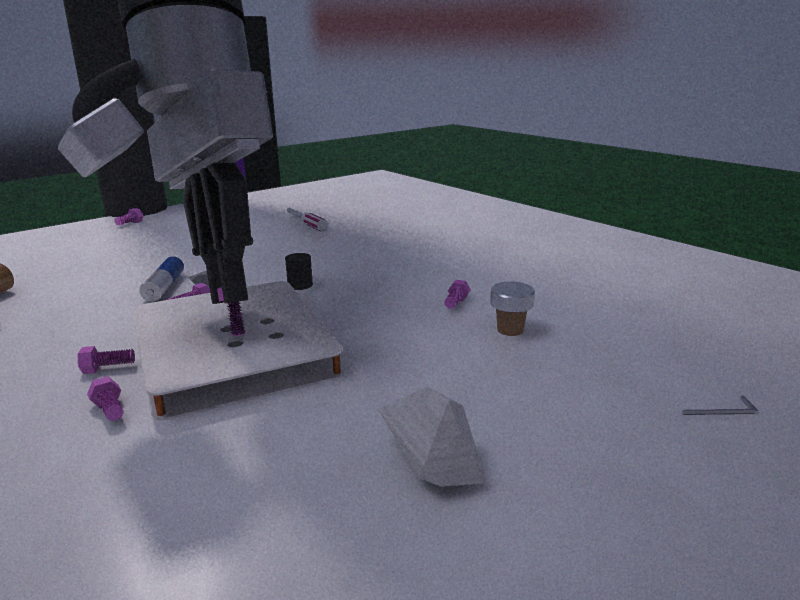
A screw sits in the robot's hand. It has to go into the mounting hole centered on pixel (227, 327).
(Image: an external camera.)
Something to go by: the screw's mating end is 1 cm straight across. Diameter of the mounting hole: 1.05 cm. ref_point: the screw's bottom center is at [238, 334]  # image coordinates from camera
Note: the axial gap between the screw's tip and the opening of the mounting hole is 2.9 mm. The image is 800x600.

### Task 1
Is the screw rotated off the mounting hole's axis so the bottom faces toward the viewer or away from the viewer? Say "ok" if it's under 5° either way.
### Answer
Toward

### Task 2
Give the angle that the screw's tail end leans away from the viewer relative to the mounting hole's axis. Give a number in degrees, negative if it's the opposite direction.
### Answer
20

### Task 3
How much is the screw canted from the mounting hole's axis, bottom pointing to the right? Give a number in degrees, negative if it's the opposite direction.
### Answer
1

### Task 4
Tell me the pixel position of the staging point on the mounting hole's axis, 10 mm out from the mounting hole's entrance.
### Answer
[225, 314]

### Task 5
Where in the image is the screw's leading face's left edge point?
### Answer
[231, 336]

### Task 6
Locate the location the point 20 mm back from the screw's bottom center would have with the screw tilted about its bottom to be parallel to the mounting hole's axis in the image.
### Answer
[235, 307]

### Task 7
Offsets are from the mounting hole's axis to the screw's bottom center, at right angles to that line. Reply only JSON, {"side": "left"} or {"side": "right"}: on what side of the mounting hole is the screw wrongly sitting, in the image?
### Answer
{"side": "right"}

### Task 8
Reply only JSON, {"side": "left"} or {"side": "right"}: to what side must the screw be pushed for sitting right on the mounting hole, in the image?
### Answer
{"side": "left"}

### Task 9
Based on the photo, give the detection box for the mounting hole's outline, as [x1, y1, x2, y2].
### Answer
[219, 324, 235, 331]

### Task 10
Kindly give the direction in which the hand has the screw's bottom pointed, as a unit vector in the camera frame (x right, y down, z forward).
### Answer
[0.14, 0.99, 0.07]

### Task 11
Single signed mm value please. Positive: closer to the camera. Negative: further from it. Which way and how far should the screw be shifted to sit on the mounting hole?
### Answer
-20.0

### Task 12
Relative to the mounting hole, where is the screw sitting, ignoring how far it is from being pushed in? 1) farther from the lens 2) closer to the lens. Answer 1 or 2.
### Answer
2
